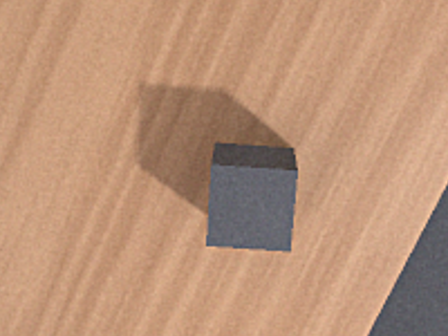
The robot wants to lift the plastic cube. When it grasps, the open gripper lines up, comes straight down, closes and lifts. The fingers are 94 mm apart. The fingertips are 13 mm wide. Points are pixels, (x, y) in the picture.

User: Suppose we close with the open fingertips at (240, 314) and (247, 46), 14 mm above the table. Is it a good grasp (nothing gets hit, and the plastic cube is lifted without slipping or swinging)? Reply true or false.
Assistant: true
